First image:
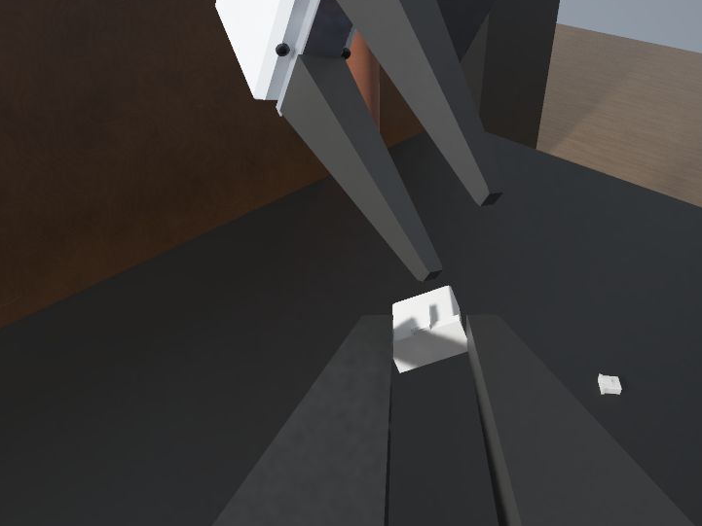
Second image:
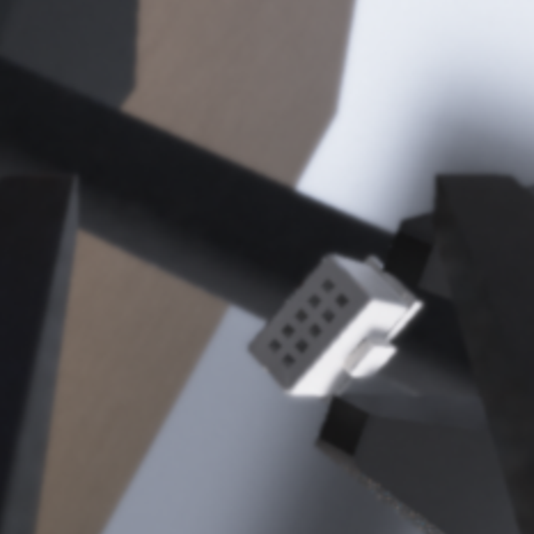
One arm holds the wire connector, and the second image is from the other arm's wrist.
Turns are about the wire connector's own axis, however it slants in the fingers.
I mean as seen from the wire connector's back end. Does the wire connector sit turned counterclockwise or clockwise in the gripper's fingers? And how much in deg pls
counterclockwise, 21 degrees

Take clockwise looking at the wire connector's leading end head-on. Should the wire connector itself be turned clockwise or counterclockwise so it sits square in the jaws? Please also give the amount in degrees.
counterclockwise, 21 degrees
